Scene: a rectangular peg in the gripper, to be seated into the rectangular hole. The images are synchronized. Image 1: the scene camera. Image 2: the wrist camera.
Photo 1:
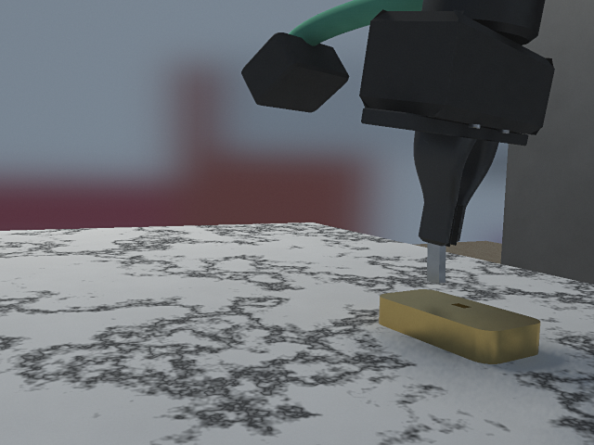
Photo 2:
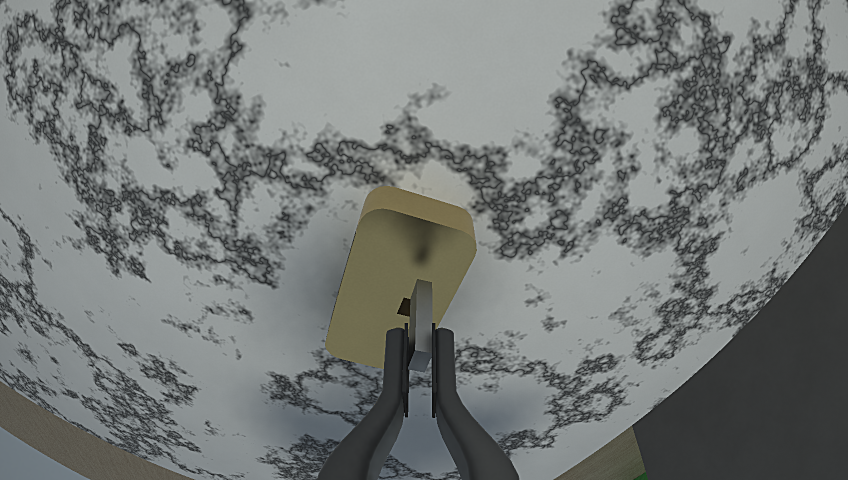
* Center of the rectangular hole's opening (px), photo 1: (461, 305)
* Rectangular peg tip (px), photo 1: (436, 281)
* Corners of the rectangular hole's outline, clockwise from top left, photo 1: (450, 304), (458, 303), (471, 307), (464, 308)
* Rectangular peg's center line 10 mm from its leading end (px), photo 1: (436, 261)
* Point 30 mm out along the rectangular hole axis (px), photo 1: (464, 240)
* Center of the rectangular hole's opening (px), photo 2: (407, 307)
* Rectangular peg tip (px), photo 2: (421, 290)
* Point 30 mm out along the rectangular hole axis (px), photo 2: (402, 381)
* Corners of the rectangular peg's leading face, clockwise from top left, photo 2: (417, 278), (432, 282), (425, 301), (410, 298)
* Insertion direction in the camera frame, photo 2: [0.01, -0.58, 0.82]
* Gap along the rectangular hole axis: 8.0 mm
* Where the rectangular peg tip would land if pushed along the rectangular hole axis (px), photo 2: (421, 272)
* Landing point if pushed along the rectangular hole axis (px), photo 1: (435, 298)
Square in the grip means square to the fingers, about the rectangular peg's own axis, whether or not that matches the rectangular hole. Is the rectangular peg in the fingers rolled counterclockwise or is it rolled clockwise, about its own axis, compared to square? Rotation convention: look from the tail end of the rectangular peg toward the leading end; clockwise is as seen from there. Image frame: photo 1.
Clockwise
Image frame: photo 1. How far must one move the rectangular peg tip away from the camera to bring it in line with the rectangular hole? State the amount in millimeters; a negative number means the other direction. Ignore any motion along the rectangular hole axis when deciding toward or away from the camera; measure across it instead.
-10.7
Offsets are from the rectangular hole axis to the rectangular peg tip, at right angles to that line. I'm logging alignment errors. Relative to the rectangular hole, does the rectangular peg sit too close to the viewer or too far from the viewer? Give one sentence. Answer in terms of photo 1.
It sits too far from the viewer.
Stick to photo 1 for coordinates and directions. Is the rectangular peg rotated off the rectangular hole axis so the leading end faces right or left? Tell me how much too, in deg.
2° right
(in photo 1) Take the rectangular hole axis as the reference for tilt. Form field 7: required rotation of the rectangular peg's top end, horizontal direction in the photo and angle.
Right, 2°
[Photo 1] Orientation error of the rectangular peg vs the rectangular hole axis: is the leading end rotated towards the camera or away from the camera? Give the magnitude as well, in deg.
2° towards
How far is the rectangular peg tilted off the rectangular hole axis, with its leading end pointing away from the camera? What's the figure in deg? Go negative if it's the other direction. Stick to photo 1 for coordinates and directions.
-2
